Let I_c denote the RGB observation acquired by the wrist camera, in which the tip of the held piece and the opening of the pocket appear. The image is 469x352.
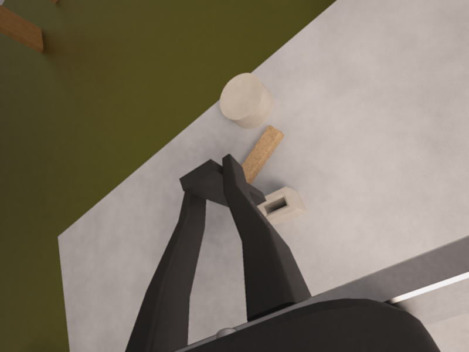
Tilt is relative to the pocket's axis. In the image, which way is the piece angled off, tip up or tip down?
Tip down

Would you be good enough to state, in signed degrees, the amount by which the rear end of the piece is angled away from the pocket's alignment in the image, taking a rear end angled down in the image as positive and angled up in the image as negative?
-5°

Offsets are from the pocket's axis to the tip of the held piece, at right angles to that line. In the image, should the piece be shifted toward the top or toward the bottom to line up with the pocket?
Toward the top

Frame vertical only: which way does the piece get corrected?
Toward the top

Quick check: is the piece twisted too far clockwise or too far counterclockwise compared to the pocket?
counterclockwise

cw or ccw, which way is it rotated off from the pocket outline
ccw

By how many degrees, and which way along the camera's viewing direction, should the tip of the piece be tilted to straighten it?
4° toward the camera
